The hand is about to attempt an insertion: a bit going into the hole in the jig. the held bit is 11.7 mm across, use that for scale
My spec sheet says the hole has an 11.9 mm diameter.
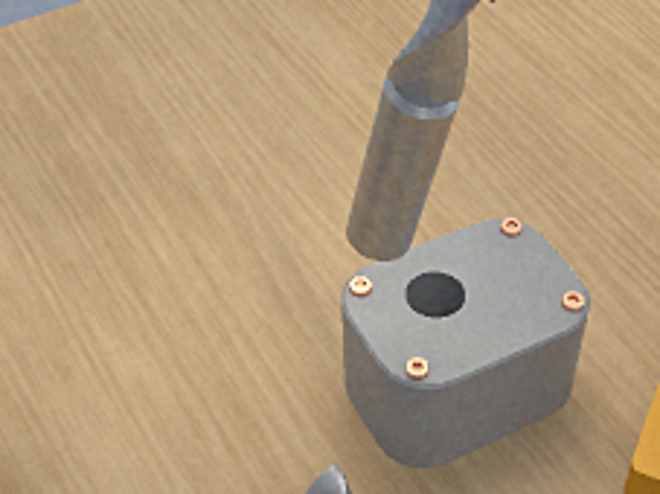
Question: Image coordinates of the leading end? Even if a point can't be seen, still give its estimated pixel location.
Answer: [377, 238]
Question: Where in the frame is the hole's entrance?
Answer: [435, 294]
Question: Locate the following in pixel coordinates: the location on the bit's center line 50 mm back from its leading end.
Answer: [443, 20]
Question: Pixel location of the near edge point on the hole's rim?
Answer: [435, 317]
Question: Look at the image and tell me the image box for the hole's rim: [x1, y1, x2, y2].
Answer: [405, 271, 465, 317]
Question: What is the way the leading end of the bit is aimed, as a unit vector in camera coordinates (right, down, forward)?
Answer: [-0.22, 0.57, 0.79]
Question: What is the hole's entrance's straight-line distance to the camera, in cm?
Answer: 22.7 cm
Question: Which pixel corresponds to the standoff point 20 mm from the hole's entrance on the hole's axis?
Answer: [439, 223]
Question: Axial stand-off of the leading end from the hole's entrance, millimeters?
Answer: 24.7 mm
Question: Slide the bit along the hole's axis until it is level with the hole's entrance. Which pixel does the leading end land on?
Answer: [377, 327]
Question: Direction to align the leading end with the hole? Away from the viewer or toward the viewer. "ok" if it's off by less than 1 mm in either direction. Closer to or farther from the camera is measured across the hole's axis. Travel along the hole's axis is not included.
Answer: away
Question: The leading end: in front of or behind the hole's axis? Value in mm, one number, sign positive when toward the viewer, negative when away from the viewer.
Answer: +8.8
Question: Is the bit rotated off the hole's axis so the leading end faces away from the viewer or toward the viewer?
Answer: away
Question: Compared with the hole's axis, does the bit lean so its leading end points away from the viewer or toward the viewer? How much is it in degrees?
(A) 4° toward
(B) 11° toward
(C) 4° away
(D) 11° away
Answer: C
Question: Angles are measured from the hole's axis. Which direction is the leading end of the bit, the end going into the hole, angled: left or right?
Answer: left
